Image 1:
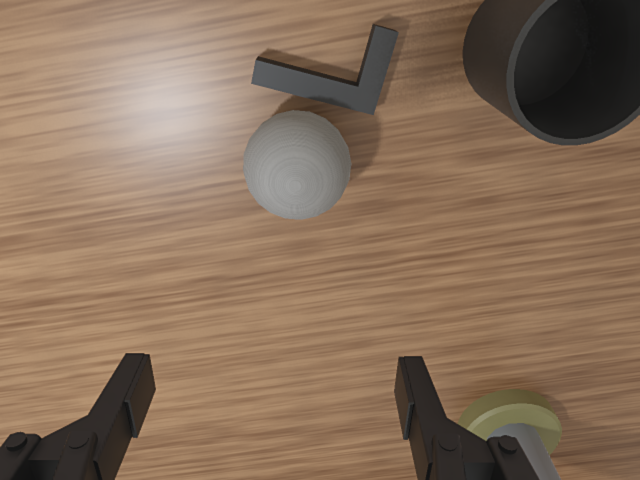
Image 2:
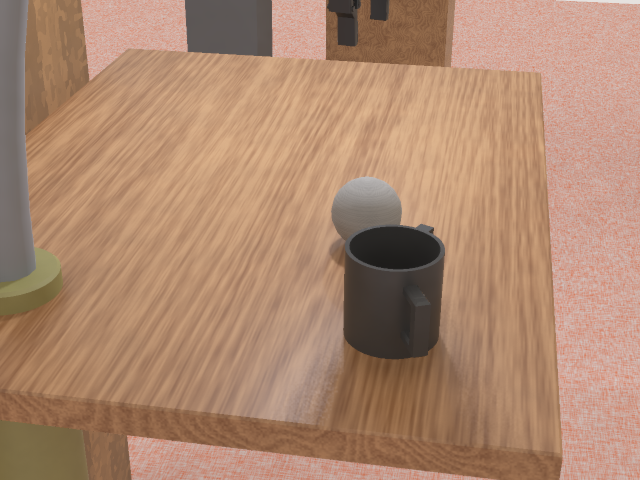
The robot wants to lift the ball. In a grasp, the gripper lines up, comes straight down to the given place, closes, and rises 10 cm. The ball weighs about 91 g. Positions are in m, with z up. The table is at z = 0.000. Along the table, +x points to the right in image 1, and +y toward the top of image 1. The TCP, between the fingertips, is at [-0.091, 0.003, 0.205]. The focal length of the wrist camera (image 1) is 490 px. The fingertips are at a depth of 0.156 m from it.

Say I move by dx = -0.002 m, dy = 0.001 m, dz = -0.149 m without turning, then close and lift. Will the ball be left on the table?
Yes

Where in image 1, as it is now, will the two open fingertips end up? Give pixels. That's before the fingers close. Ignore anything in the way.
[222, 189] and [354, 191]

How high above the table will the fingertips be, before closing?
0.055 m

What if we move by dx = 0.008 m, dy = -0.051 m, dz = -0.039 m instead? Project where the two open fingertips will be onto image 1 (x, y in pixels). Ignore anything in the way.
[215, 395] and [391, 396]
